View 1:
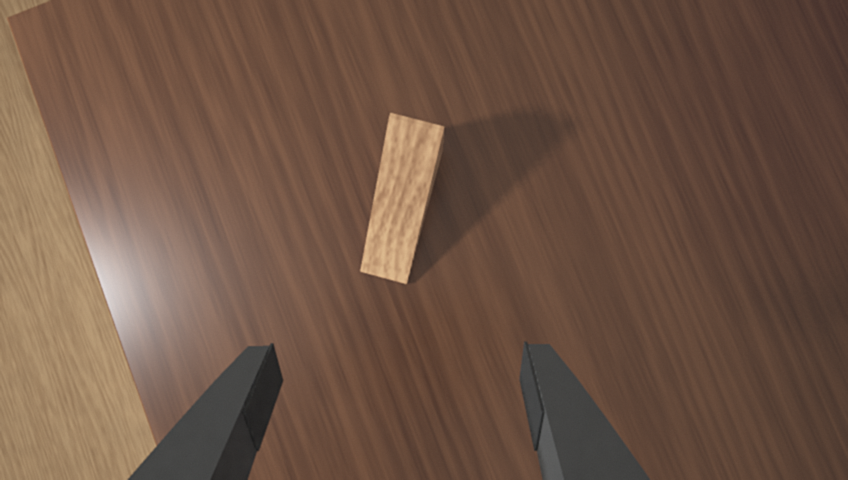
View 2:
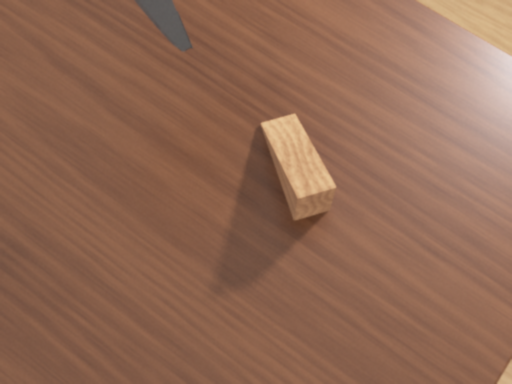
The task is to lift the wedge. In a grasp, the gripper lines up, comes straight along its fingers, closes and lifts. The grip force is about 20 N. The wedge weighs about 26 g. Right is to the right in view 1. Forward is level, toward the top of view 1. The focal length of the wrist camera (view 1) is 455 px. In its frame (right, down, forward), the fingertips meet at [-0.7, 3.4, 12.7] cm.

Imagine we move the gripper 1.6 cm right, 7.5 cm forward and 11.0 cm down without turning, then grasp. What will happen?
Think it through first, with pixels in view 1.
Open fingertips: [382, 175] and [511, 173]
Their height above the table: 0.4 cm
Way in: a finger hits the wedge at [378, 209].
Answer: A finger hits the wedge on the way in.

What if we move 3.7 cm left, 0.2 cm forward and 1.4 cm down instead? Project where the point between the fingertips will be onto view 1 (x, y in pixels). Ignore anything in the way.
[284, 345]

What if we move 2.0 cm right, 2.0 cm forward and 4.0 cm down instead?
[460, 282]

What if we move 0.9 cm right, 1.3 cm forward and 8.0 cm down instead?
[433, 295]

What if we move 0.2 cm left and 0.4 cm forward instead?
[393, 345]

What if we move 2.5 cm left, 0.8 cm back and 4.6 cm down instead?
[343, 356]

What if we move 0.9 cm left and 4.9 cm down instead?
[386, 334]

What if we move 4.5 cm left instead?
[238, 360]
